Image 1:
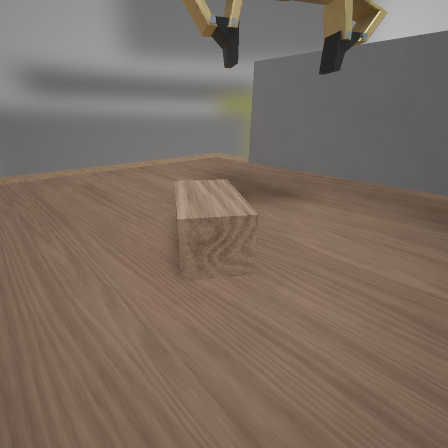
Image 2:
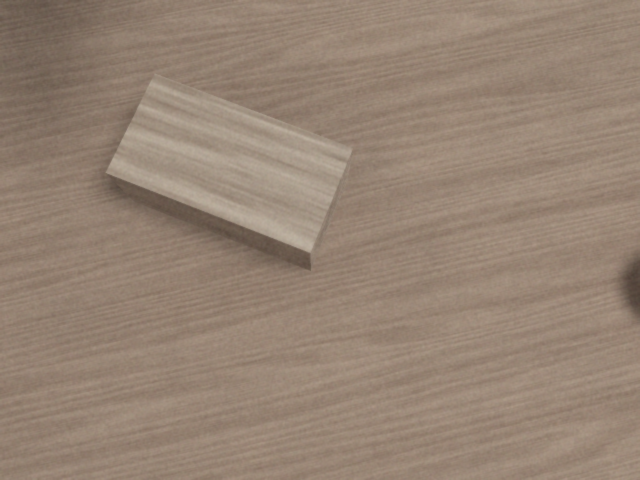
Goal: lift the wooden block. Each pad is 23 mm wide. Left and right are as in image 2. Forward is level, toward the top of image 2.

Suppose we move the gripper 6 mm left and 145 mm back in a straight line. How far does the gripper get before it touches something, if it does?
All the way
